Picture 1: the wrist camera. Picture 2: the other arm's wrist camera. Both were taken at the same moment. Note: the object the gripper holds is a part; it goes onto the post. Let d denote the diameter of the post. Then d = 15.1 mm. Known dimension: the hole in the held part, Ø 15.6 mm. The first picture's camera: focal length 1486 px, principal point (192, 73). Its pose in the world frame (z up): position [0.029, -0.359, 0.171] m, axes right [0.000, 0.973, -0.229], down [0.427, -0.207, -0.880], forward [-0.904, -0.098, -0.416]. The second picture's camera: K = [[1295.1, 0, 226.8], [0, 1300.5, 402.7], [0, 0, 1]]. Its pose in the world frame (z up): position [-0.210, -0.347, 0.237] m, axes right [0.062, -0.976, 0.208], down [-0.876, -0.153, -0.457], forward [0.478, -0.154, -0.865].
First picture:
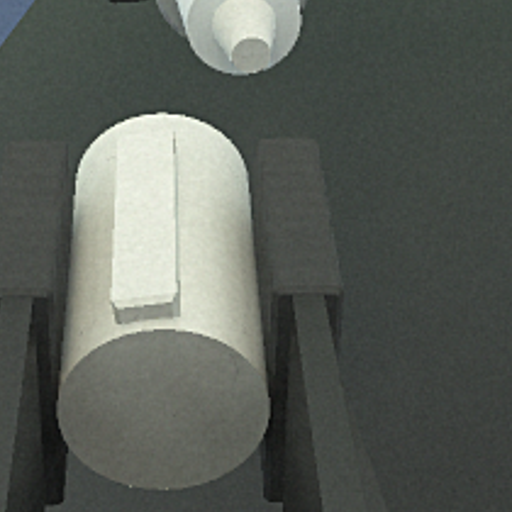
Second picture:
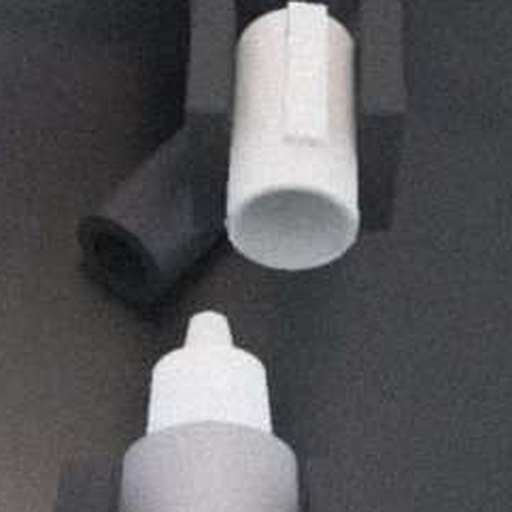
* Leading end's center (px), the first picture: (162, 185)
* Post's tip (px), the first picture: (251, 55)
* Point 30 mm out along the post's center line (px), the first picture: (285, 201)
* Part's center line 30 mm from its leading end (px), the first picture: (163, 381)
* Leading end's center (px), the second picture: (291, 229)
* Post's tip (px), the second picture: (208, 323)
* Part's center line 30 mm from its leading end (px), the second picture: (294, 74)
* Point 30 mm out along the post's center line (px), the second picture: (207, 144)
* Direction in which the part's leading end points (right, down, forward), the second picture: [-0.04, 0.84, -0.55]
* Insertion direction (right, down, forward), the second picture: [0.01, 0.85, -0.53]
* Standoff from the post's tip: 18.8 mm
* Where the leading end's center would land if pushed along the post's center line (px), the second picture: (297, 343)
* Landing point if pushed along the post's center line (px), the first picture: (152, 96)

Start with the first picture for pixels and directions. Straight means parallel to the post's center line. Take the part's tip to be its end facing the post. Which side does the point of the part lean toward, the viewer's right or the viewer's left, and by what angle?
The viewer's right, 3°

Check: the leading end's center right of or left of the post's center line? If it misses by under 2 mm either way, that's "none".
Left

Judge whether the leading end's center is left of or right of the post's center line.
Left

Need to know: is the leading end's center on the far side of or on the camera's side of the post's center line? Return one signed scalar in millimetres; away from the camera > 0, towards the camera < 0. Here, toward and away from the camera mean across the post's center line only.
3.2

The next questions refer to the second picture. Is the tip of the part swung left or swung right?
It's swung left.

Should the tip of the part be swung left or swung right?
It should be swung right.
